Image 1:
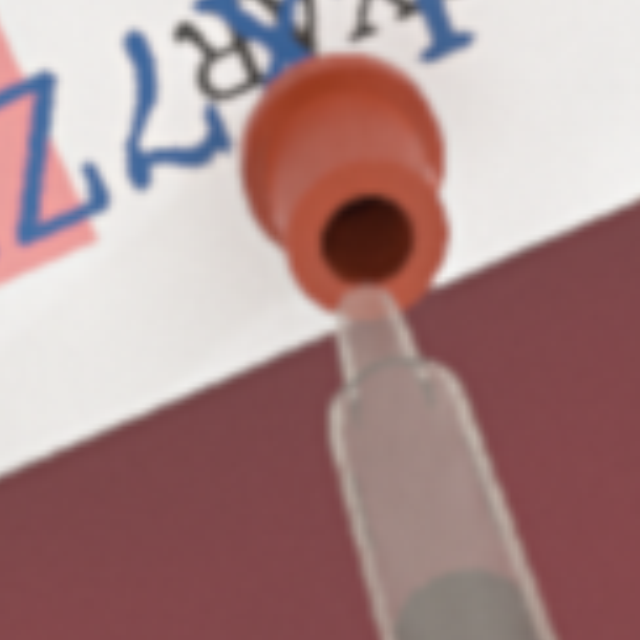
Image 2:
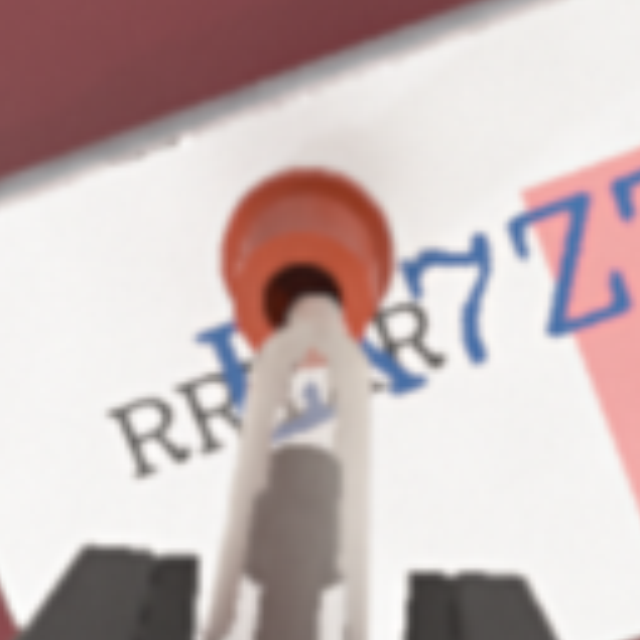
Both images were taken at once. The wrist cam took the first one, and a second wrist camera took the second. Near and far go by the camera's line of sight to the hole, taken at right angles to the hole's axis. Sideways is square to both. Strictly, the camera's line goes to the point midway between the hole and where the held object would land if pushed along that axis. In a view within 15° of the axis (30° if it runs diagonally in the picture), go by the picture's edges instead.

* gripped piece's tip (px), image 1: [365, 316]
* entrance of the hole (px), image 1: [367, 241]
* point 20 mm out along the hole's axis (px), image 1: [400, 341]
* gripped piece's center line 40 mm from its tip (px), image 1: [443, 565]
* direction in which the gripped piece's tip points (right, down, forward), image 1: [0.00, -0.56, 0.83]
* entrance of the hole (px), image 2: [302, 301]
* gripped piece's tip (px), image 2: [316, 322]
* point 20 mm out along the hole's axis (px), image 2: [295, 360]
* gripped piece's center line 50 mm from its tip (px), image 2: [298, 511]
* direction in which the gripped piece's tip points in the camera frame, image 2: [-0.02, -0.18, 0.98]
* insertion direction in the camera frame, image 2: [-0.02, -0.18, 0.98]
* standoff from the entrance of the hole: 12.1 mm
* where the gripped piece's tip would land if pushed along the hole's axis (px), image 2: [319, 288]
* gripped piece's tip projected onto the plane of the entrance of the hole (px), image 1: [347, 257]
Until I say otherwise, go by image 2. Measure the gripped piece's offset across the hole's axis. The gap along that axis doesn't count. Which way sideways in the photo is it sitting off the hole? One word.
right
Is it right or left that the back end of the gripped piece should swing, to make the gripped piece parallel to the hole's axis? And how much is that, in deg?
0°
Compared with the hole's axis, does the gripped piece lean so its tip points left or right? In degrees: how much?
0°
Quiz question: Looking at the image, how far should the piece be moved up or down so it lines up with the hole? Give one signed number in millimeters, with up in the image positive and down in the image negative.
-1.1 mm
